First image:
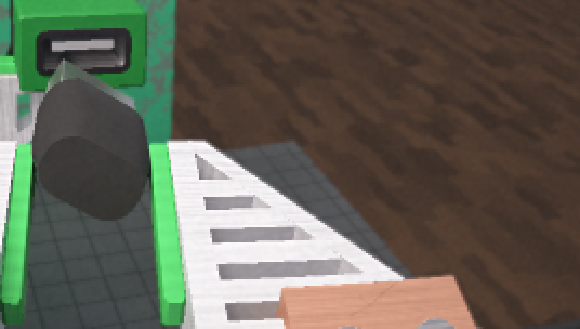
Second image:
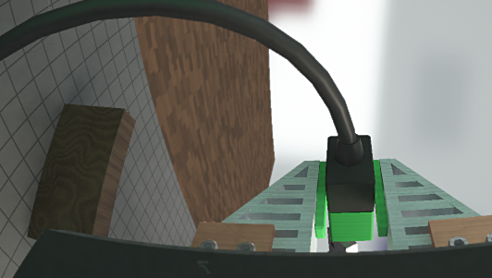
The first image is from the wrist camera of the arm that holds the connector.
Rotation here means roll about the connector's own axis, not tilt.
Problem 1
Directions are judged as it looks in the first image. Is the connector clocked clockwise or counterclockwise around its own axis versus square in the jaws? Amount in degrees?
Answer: 31° clockwise

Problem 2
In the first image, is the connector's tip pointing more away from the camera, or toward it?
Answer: Away
